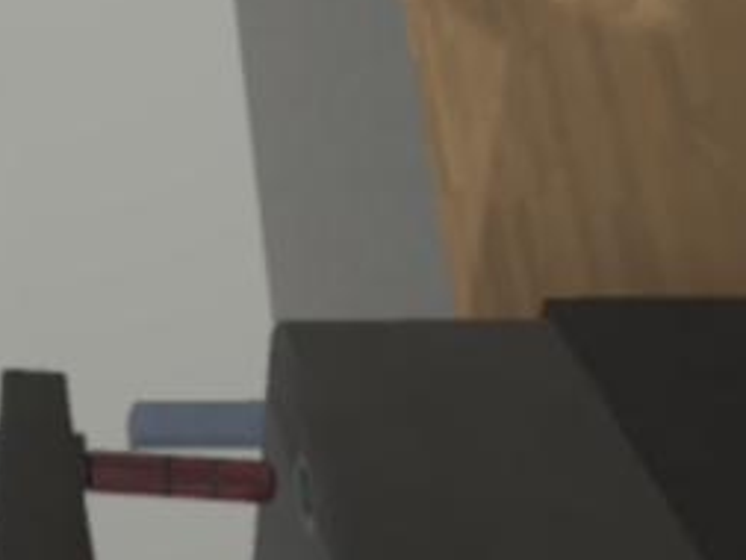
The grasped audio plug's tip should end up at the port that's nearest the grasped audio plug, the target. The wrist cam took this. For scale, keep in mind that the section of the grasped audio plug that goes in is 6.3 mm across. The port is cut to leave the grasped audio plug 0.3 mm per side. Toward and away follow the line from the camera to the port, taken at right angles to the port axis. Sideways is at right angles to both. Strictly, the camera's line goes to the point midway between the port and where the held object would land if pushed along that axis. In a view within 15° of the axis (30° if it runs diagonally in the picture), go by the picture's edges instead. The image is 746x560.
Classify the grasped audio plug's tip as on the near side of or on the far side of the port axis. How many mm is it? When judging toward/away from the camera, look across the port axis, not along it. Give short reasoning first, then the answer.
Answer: Tip at (272, 482), port at (305, 492)
Gap along the axis ≈ 4.5 mm
Pushed straight in, it lands at (300, 482)
Its miss has a component of 3.8 px to the far side
Scale that way ≈ 1.33 px/mm
Offset = 3.8 / 1.33 = 2.9 mm
Answer: far side, 2.9 mm
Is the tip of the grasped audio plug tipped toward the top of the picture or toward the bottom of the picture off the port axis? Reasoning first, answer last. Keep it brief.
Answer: Tip at (272, 482)
20 mm back along its center line: (146, 474)
If it were straight, that would be at (146, 483)
The difference has a component of 8.4 px toward the top of the picture
At about 7.1 px/mm, that's 8.4 / 7.1 = 1.2 mm
Its tail end leans asin(1.2 / 20) = 3° that way, so its tip points toward the bottom of the picture
Answer: down
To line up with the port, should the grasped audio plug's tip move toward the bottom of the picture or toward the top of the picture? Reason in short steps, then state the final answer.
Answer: Tip at (272, 482), port at (305, 492)
Gap along the axis ≈ 4.5 mm
Pushed straight in, it lands at (300, 482)
Its miss has a component of 10.6 px toward the top of the picture
Scale that way ≈ 7.22 px/mm
Offset = 10.6 / 7.22 = 1.5 mm
Answer: down
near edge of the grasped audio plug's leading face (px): (275, 482)
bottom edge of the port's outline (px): (308, 517)
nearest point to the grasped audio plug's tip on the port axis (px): (277, 492)
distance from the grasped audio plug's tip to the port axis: 3.2 mm
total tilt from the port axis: 4°
